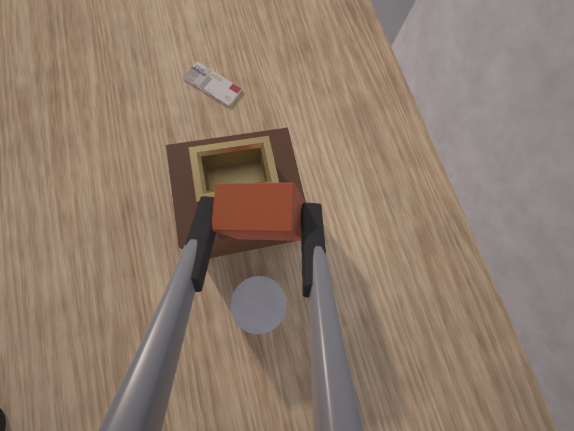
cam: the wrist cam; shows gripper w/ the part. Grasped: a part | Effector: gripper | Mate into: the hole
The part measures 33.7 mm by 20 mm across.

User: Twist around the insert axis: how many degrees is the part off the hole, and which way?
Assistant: 15°, clockwise
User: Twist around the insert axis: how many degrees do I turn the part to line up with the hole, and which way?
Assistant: 15°, counterclockwise
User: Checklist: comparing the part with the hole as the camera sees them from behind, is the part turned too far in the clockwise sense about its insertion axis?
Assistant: Yes
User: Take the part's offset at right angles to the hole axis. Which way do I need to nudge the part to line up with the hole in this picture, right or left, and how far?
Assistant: Left, 17.9 mm
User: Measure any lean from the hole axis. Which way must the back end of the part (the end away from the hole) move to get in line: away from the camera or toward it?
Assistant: Away from the camera
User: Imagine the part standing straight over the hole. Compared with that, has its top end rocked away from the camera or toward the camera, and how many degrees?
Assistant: Toward the camera, 3 degrees.
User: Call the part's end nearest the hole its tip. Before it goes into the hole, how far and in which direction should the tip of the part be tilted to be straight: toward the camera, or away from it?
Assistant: 3° toward the camera
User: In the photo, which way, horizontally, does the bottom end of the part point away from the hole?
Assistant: Right
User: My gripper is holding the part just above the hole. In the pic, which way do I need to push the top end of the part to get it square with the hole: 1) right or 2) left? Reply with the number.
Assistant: 1
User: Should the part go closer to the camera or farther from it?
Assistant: Farther
